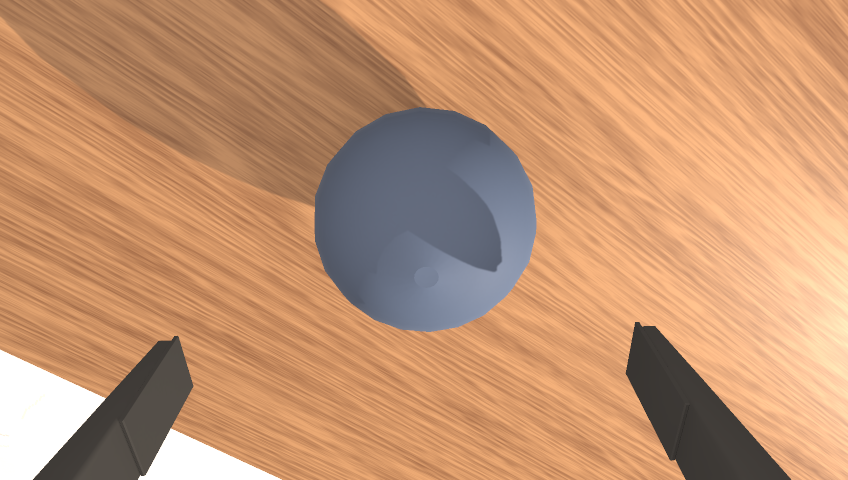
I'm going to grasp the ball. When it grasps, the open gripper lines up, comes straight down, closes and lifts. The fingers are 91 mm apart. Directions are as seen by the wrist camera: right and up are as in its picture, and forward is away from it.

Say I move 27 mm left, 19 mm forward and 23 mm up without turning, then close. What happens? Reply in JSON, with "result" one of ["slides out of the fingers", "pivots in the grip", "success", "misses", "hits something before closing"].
{"result": "hits something before closing"}

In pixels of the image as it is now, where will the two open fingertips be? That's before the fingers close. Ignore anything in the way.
(110, 248) and (487, 236)

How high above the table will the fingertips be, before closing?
38 mm
